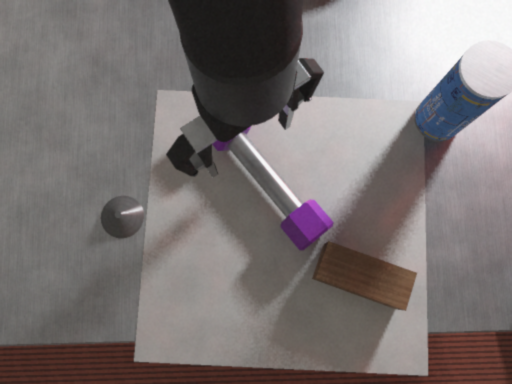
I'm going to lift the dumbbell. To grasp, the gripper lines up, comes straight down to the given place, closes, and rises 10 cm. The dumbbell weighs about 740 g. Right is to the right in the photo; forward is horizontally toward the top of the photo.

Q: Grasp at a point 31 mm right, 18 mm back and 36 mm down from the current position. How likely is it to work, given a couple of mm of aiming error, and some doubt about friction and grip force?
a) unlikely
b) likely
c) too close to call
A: c
